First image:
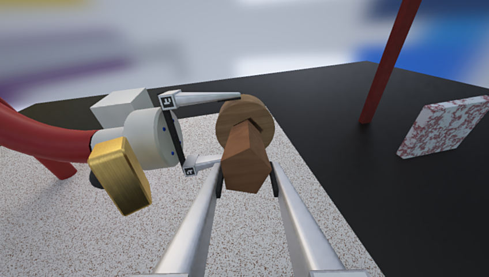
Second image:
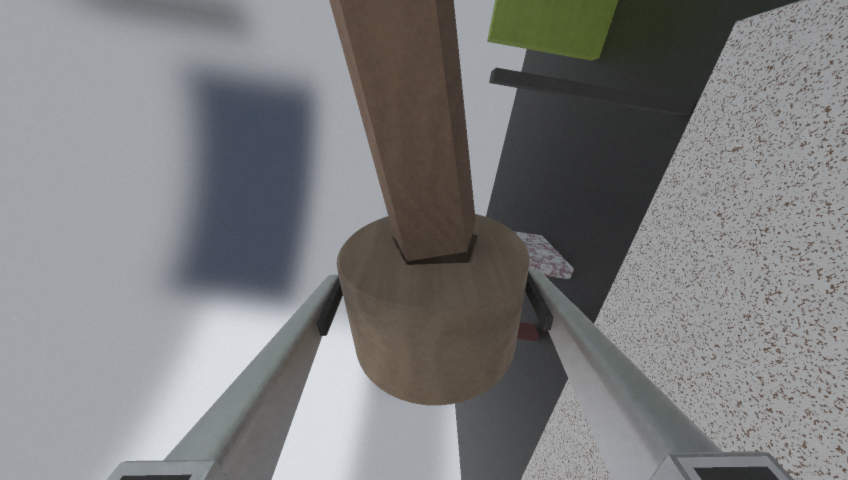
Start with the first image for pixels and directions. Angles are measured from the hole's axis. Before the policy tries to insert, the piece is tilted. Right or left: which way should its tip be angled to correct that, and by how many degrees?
Left, 2 degrees
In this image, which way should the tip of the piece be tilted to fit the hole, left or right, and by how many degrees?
Left, 2 degrees
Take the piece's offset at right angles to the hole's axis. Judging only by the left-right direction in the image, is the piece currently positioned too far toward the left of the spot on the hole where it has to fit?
Yes
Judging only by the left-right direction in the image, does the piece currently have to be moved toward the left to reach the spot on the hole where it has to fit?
No
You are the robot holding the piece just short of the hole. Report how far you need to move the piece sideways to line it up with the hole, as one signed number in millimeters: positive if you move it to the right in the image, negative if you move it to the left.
+3.3 mm
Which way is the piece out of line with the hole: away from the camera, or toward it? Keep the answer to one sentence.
It is out of line toward the camera.
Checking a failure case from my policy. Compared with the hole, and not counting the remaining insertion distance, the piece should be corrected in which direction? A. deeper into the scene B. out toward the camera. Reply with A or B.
A
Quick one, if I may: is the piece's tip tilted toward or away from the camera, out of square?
Away
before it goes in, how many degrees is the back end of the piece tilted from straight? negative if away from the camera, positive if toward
+8°
